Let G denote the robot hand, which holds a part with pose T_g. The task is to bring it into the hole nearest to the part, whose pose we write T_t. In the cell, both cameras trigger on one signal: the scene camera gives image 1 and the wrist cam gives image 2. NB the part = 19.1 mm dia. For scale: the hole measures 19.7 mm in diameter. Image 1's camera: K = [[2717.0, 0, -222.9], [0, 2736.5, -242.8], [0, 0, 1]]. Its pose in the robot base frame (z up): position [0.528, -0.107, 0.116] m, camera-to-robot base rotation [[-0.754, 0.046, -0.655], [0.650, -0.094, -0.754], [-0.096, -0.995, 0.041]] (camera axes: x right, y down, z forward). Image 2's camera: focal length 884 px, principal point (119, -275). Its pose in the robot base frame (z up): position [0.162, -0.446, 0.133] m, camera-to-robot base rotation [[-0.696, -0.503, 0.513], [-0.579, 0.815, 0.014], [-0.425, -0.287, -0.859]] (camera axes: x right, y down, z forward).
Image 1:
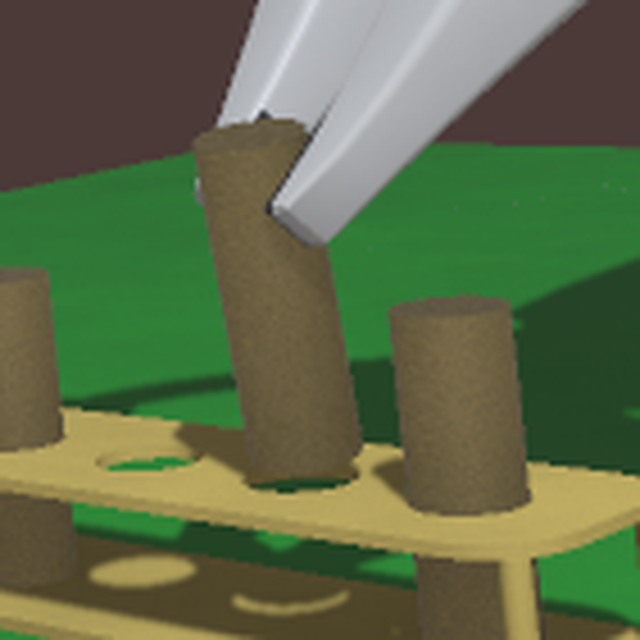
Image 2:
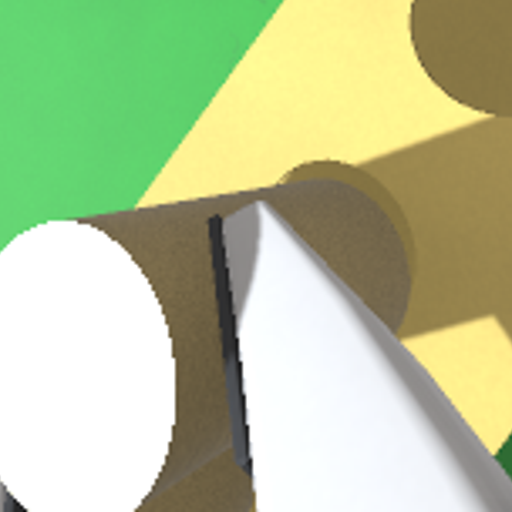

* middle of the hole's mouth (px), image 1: (300, 478)
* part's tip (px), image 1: (306, 452)
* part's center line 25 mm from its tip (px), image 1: (280, 309)
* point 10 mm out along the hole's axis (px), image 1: (294, 418)
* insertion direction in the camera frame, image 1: [0.10, 0.99, -0.04]
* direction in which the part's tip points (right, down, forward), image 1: [0.19, 0.98, 0.09]
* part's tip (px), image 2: (331, 265)
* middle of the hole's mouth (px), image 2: (335, 244)
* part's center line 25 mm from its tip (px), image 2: (241, 299)
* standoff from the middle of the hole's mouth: 4.1 mm
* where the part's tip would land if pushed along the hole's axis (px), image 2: (338, 257)
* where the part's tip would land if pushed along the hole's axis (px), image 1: (308, 477)
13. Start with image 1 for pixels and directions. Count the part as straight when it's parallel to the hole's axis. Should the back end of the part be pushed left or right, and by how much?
Right, 4.2°
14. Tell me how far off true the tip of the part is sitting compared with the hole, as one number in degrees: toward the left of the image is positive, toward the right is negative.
-4.2°
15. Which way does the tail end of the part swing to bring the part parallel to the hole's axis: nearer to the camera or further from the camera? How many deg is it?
8.1° further
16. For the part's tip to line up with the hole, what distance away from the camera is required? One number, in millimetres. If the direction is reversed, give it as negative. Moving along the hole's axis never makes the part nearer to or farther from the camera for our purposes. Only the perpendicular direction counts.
-0.3
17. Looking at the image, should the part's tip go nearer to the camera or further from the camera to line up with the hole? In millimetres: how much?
0.3 mm nearer
